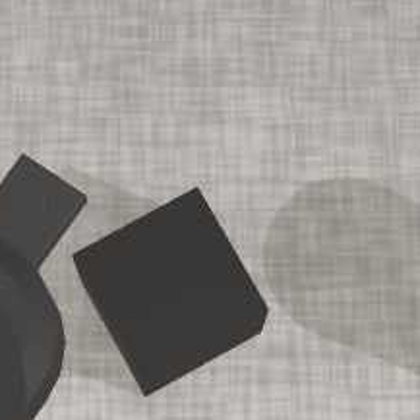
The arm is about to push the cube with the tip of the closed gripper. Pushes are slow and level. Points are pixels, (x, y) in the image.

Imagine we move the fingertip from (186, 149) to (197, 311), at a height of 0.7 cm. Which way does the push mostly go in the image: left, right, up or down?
down

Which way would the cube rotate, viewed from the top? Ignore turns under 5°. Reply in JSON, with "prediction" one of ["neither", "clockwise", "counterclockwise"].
{"prediction": "clockwise"}
